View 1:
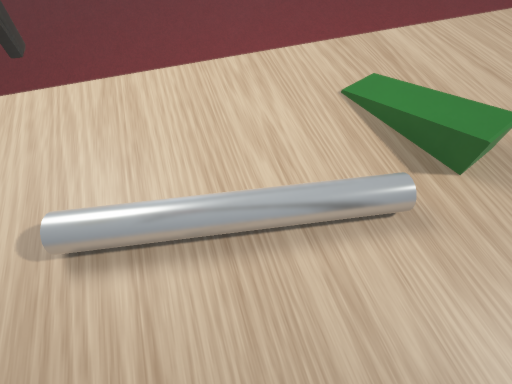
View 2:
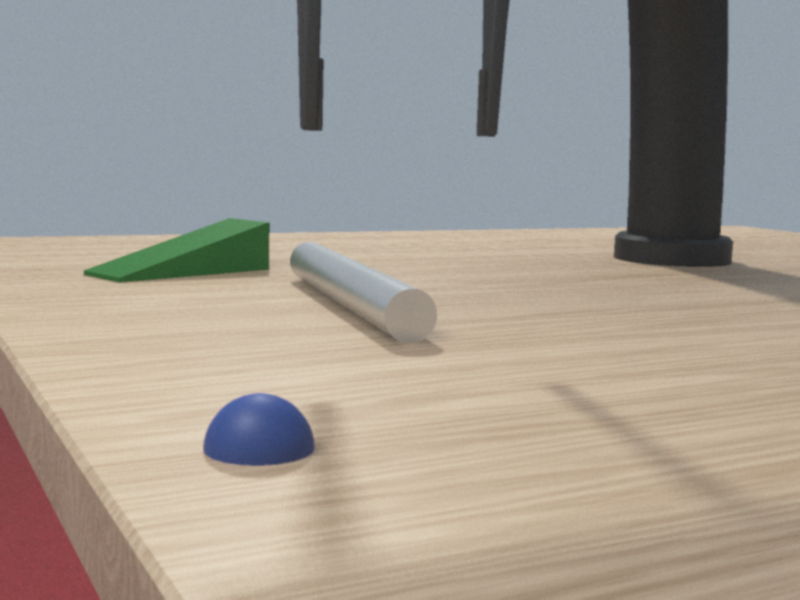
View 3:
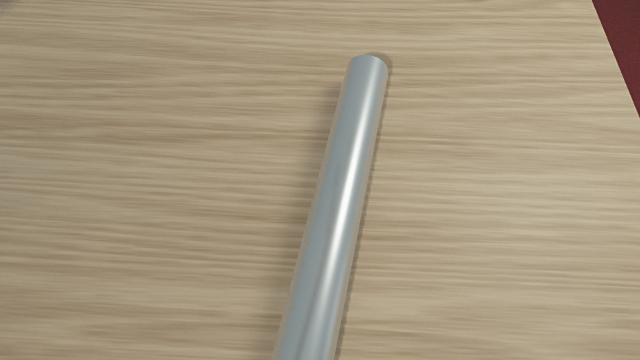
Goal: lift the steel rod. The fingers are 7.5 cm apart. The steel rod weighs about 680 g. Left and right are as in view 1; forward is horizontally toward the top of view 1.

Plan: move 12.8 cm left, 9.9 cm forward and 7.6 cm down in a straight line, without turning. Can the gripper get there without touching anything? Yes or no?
Yes
